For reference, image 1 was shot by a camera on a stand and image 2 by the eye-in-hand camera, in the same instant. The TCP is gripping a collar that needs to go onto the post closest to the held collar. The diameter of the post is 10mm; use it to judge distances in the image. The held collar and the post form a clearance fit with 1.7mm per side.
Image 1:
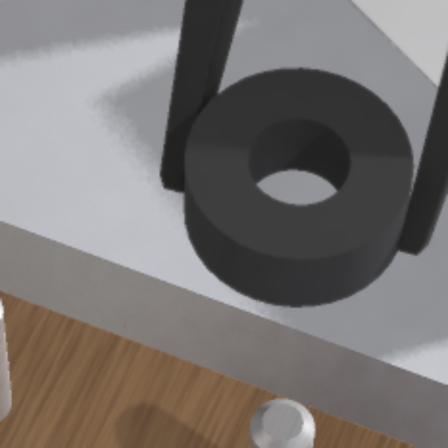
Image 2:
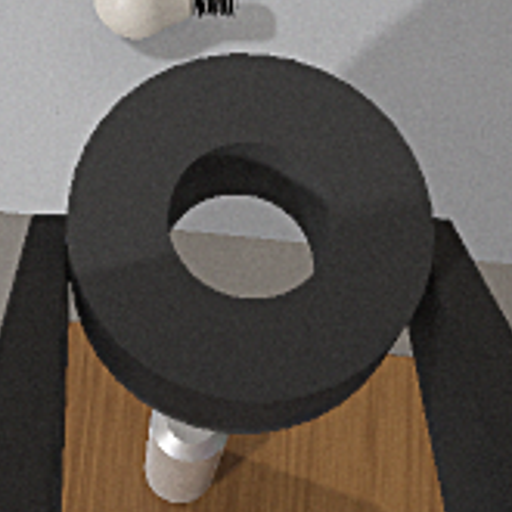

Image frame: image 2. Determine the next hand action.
It's lined up and straight, so guide it straight on.
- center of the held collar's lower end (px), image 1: [294, 212]
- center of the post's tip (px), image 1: [282, 422]
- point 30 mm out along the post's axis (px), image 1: [291, 324]
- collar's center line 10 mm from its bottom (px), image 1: [298, 171]
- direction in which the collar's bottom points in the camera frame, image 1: [-0.01, 0.55, 0.83]
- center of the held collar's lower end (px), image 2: [237, 265]
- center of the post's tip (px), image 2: [191, 418]
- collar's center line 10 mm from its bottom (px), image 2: [247, 228]
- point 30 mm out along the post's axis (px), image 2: [206, 356]
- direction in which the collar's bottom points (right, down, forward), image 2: [-0.01, 0.42, 0.91]
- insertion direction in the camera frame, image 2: [-0.01, 0.42, 0.91]
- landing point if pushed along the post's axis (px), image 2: [198, 415]
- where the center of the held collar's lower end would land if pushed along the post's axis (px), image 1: [276, 422]
